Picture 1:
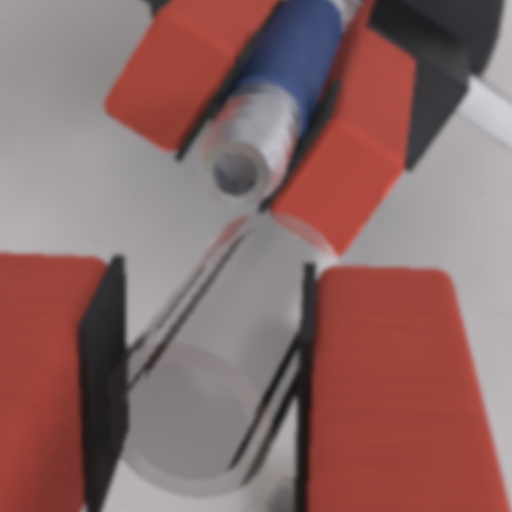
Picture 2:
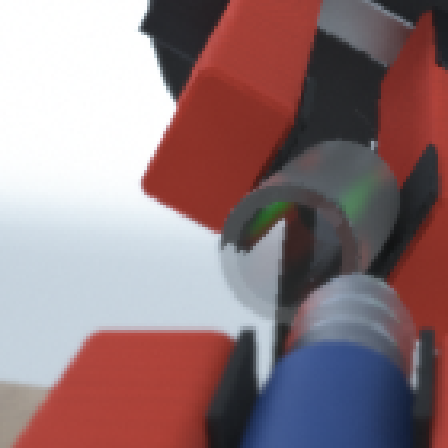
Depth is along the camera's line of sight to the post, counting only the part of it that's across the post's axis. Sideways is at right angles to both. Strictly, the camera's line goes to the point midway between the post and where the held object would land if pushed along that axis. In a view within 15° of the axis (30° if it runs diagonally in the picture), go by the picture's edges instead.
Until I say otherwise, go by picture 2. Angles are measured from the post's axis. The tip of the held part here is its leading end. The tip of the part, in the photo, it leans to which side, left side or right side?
left

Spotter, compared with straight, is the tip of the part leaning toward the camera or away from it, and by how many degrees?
Toward the camera, 2°

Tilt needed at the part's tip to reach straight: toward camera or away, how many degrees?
Away, 2°

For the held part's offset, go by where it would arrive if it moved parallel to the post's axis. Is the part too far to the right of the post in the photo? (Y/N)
N
